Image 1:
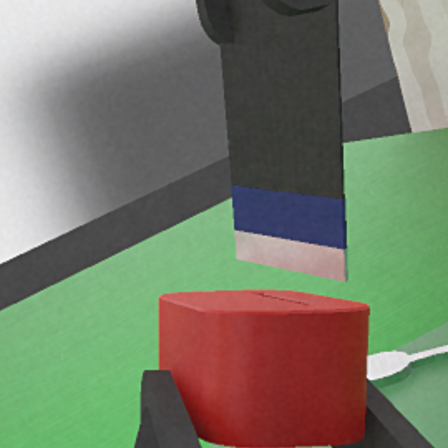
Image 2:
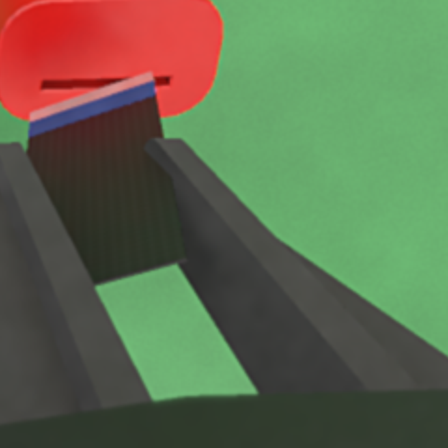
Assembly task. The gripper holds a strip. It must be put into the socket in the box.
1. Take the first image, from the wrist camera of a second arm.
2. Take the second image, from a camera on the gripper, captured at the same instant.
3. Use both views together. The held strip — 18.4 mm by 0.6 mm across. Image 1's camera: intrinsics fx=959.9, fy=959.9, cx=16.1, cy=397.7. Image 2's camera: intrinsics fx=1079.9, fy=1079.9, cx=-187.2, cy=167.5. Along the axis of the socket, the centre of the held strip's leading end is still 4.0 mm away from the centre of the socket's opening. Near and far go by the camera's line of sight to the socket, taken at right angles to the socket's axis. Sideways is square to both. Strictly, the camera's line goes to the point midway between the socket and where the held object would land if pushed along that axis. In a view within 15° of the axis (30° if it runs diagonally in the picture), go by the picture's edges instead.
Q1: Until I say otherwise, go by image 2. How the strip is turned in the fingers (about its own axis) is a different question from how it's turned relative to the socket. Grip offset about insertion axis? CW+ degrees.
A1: -24°
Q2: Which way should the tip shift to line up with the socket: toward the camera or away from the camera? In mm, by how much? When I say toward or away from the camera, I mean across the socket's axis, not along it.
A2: 2.0 mm away
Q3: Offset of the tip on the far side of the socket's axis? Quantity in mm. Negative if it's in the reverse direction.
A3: -2.0
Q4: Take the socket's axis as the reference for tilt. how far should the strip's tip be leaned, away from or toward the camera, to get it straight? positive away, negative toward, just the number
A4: -15°
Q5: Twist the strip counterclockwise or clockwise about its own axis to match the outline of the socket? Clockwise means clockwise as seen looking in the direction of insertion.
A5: clockwise
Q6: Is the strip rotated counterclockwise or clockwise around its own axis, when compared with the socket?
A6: counterclockwise
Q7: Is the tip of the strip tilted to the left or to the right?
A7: The tip is tilted to the right.
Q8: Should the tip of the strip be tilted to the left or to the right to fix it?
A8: The tip should be tilted to the left.
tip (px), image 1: (289, 269)
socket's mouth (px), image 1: (283, 298)
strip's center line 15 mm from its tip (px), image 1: (282, 150)
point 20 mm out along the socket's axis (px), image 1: (287, 140)
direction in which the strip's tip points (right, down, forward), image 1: [0.17, 0.90, 0.40]
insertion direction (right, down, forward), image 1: [0.02, 0.98, 0.18]
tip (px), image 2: (90, 94)
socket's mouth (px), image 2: (106, 84)
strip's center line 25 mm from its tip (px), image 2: (91, 159)
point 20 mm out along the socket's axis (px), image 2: (139, 155)
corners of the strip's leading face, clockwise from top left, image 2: (31, 112), (150, 71), (151, 75), (33, 115)
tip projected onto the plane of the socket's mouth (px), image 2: (84, 81)
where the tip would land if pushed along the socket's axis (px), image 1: (288, 300)
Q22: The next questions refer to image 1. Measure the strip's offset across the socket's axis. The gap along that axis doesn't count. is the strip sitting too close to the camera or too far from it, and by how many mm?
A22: too close to the camera, 3.3 mm
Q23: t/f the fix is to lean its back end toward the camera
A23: false
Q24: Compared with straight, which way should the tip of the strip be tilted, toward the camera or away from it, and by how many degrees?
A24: Toward the camera, 15°
